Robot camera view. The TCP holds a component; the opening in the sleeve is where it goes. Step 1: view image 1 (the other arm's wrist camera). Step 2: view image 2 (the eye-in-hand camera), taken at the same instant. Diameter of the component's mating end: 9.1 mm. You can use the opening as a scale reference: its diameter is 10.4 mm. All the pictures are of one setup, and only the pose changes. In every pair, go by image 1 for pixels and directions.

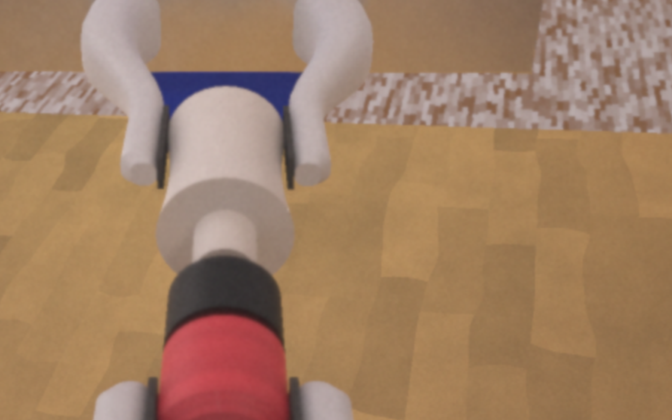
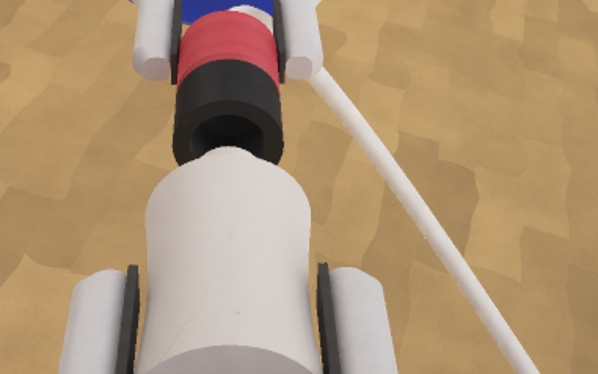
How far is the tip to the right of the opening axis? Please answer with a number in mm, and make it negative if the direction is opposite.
0.0
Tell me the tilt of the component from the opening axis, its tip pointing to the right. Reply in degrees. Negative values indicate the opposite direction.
0
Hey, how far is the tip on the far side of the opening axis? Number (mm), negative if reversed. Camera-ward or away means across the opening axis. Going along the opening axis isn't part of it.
0.0

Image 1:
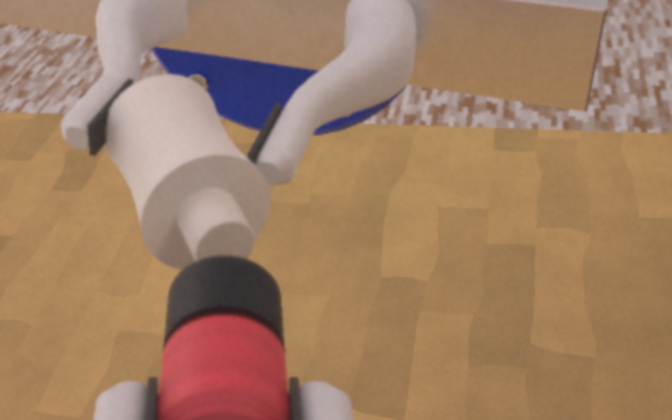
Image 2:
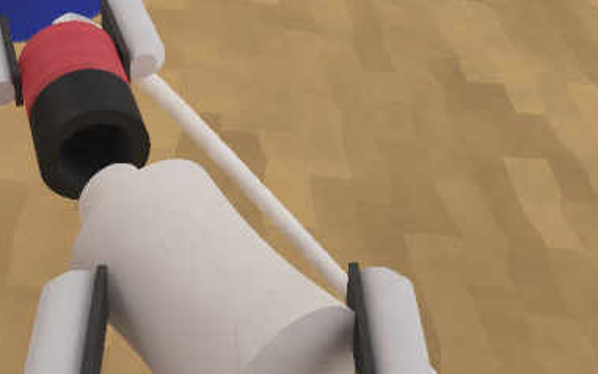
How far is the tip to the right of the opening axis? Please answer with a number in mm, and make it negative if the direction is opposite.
0.0
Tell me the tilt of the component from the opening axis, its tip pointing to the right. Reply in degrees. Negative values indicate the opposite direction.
19
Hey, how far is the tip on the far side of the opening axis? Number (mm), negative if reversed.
-1.5

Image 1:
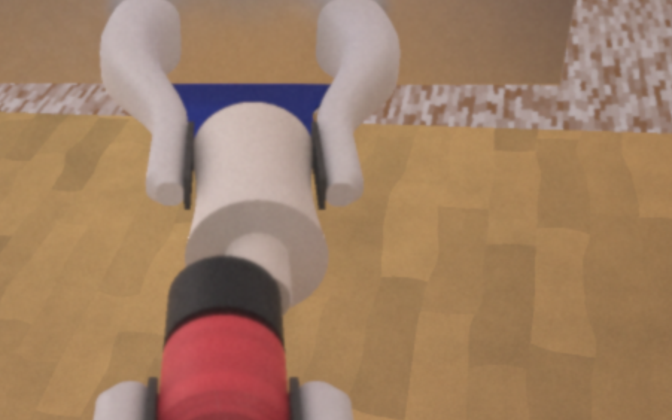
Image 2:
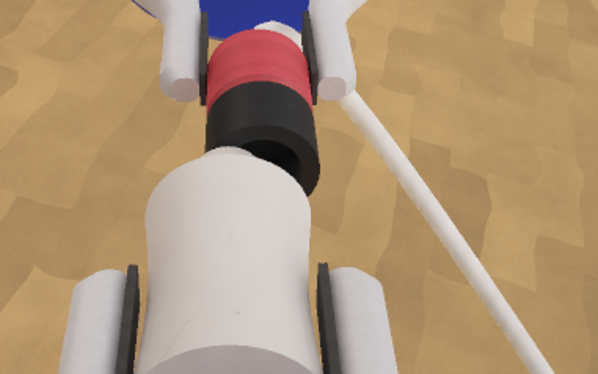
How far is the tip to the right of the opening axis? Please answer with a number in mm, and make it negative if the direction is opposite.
4.5
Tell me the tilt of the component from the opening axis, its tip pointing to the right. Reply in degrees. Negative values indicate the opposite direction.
0
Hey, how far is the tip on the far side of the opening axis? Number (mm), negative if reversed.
0.1

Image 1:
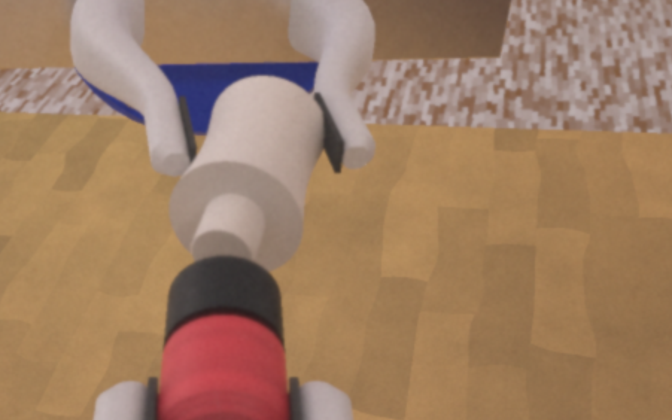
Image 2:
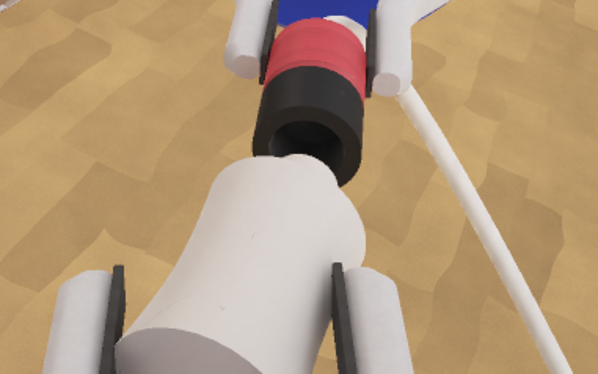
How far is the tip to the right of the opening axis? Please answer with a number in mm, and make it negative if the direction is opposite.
-0.4
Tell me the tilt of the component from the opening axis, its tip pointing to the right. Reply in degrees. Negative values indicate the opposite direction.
-13
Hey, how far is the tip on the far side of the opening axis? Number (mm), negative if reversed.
-1.3

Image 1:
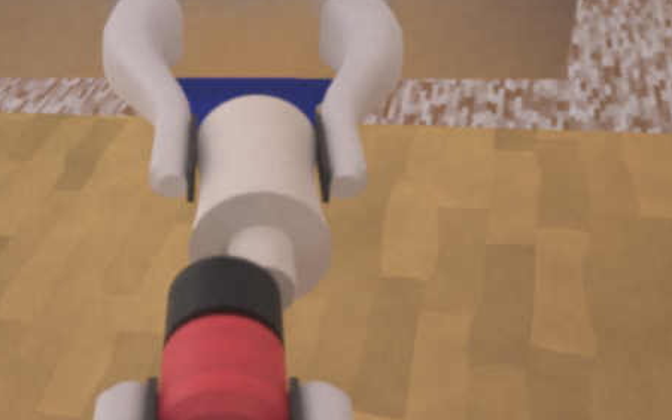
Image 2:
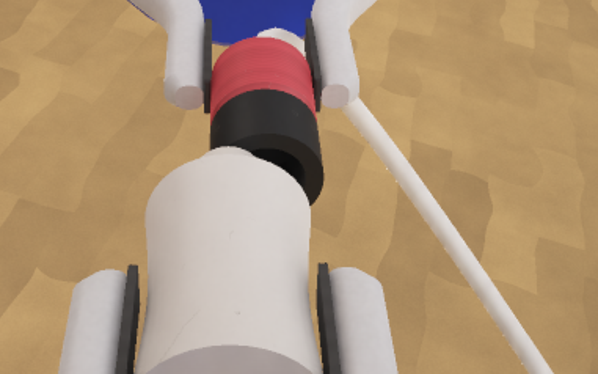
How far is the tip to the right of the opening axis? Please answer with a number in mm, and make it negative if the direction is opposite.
5.1
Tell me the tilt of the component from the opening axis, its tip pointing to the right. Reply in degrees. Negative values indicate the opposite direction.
0
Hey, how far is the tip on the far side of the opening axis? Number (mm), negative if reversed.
-1.2

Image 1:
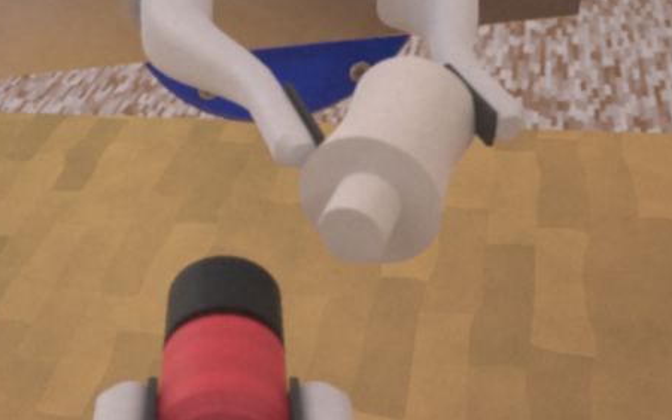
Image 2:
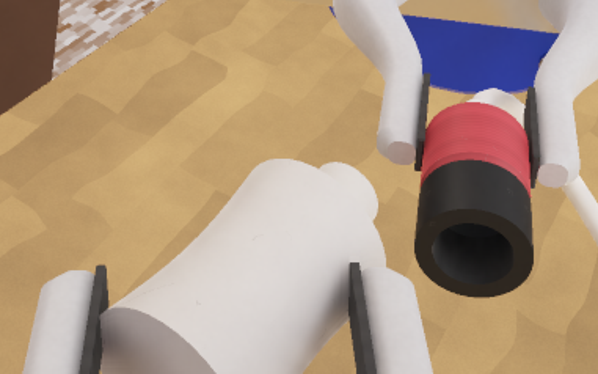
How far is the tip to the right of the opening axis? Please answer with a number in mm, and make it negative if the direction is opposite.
17.3
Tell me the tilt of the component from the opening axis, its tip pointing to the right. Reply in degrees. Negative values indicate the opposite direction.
-23
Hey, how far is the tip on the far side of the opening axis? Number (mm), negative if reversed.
-7.4
